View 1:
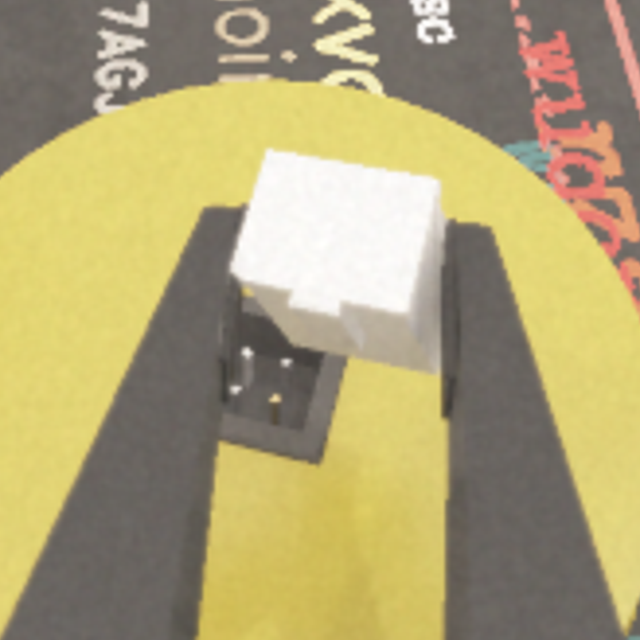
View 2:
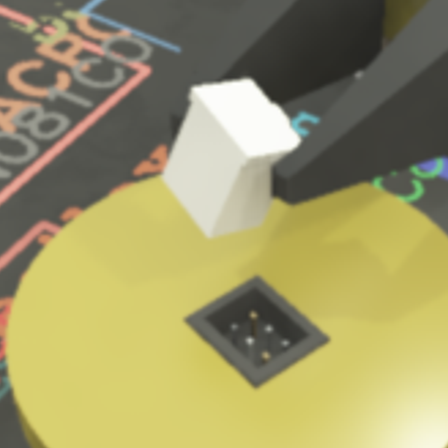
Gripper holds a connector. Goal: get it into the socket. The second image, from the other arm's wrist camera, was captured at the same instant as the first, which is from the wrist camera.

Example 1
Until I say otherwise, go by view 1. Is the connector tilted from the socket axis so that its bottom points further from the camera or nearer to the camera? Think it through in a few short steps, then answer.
Bottom at (379, 302)
10 mm back along its center line: (356, 264)
If it were straight, that would be at (385, 237)
The difference has a component of 23.7 px nearer to the camera
At about 9.58 px/mm, that's 23.7 / 9.58 = 2.5 mm
Its tail end leans asin(2.5 / 10) = 14° that way, so its bottom points further from the camera
Answer: Further

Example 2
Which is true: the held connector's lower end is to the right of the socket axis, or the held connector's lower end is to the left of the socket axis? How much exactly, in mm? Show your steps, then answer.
Bottom at (379, 302), socket at (248, 364)
Gap along the axis ≈ 18.0 mm
Pushed straight in, it lands at (370, 406)
Its miss has a component of 123.6 px to the right
Scale that way ≈ 9.77 px/mm
Offset = 123.6 / 9.77 = 12.7 mm
Answer: 12.7 mm right

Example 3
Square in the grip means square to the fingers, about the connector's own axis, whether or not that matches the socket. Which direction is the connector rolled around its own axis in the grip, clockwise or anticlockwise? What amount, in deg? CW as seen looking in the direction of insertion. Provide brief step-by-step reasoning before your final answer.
Across its bottom, its midline runs from (364, 361) to (393, 246)
Square in the fingers, that would run from (376, 362) to (382, 245)
So it's rolled about 12° clockwise
Answer: 12° clockwise

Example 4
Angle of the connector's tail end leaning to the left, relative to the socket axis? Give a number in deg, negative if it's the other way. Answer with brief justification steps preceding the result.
Bottom at (379, 302)
10 mm back along its center line: (356, 264)
If it were straight, that would be at (385, 237)
The difference has a component of 28.5 px to the left
At about 11.17 px/mm, that's 28.5 / 11.17 = 2.6 mm
Its tail end leans asin(2.6 / 10) = 15° that way, so its bottom points to the right
Answer: 15

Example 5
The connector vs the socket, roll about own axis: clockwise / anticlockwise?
Clockwise

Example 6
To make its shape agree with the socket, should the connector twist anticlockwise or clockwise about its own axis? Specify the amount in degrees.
4° anticlockwise

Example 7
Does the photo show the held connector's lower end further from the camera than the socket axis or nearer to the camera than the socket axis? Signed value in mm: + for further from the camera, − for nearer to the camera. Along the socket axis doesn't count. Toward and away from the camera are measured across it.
-4.1

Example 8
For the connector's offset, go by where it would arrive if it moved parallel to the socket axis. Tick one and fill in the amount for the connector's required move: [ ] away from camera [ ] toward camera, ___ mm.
Away from camera, 4.1 mm
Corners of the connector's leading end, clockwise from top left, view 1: (324, 233), (464, 260), (438, 377), (293, 345)
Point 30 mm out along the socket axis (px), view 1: (248, 180)
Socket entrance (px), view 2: (256, 326)
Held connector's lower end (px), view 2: (210, 202)
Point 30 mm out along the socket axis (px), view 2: (253, 195)
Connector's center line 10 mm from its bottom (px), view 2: (230, 158)
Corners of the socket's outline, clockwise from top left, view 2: (202, 317), (255, 286), (310, 335), (257, 369)
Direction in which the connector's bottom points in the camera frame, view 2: [-0.39, 0.67, 0.63]
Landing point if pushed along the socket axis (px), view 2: (214, 278)
